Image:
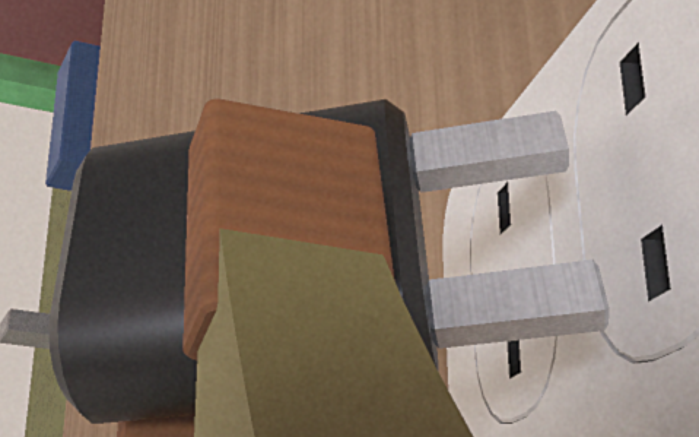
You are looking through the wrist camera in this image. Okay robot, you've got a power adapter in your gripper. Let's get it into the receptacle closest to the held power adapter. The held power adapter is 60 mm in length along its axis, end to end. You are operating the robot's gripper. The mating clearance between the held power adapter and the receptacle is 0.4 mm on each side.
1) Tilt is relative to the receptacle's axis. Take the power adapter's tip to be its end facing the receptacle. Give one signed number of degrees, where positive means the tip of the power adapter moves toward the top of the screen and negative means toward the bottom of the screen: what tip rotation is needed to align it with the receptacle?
-13
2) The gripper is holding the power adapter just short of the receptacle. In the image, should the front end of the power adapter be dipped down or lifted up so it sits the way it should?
down
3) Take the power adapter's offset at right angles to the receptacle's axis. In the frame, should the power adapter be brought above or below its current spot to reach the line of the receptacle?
Above
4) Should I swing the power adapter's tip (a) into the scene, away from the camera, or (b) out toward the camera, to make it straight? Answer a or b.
a
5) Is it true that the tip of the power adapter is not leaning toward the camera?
No
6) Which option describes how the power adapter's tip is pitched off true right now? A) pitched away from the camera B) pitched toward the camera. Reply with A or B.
B
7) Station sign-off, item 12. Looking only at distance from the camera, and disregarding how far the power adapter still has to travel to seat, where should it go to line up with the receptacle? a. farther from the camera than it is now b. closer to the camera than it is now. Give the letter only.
b
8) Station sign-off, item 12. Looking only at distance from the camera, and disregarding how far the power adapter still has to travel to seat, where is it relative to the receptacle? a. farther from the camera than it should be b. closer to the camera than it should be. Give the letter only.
a
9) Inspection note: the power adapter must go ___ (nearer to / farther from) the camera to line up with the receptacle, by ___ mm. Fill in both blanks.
Nearer to, 2.1 mm
